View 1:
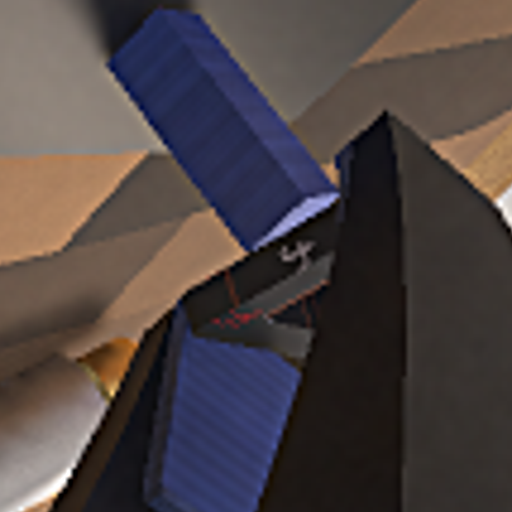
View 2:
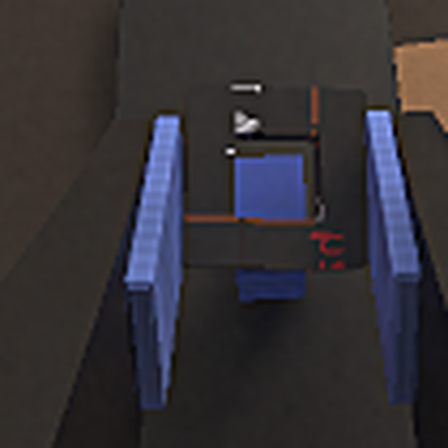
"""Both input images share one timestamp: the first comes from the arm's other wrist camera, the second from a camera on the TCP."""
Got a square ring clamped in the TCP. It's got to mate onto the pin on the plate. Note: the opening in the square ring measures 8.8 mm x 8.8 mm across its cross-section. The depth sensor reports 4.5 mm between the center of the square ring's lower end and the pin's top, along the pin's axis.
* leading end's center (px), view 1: (314, 265)
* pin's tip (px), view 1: (295, 223)
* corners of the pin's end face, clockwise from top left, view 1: (246, 254), (306, 198), (341, 193), (284, 246)
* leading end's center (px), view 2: (271, 181)
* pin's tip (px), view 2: (266, 189)
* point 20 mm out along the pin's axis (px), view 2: (261, 96)
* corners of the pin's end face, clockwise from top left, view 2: (228, 158), (302, 154), (306, 220), (230, 224)
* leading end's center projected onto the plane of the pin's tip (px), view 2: (272, 200)
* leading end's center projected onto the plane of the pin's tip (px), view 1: (285, 227)
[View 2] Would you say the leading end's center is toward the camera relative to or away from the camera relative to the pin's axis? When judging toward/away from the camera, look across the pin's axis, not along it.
toward
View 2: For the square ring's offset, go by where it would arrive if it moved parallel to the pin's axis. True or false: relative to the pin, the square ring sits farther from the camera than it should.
False
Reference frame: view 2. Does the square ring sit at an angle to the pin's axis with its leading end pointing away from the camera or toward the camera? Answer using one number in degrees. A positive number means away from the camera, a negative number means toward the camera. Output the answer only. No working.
18
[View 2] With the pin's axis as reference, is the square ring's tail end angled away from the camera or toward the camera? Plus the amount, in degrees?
18 deg toward
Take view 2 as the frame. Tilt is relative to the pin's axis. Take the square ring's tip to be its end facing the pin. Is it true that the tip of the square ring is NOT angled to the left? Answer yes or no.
no
